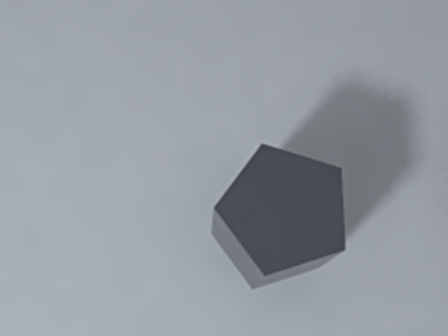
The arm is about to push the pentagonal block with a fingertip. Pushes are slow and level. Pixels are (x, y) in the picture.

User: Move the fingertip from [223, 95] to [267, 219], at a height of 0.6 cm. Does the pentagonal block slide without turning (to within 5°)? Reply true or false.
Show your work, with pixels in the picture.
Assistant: In the picture, it goes mostly down.
The center of mass is at [276, 222]. Projected to the push's height, it's at [271, 230].
The push's line passes through the center of mass.
Pushing down, through the center of mass, slides it with almost no turn.
Answer: true
